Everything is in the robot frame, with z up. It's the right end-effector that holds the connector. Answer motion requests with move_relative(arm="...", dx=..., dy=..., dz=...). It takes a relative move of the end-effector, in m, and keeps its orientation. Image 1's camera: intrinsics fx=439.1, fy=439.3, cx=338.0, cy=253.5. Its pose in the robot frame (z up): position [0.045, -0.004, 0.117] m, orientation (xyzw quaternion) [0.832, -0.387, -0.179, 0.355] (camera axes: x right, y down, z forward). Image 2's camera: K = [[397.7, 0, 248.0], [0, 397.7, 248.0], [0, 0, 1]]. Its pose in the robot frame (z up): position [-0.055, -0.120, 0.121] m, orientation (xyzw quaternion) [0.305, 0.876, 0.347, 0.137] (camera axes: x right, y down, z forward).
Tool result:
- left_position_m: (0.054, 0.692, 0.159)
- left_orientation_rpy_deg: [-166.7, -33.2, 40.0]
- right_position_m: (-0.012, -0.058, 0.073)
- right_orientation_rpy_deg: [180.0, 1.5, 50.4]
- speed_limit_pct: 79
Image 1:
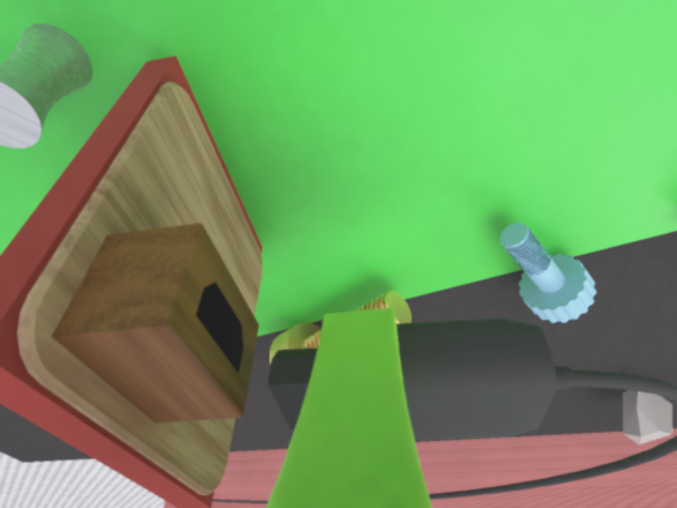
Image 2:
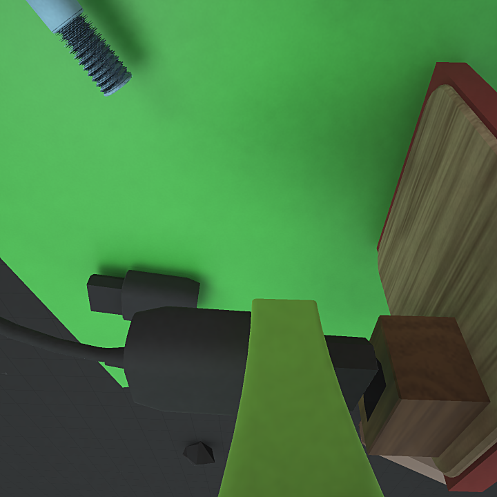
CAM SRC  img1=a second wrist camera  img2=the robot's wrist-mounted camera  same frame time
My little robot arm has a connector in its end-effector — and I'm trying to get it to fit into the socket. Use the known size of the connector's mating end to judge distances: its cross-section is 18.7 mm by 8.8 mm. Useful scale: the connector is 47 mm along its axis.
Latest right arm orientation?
[180.0, 1.5, 50.4]
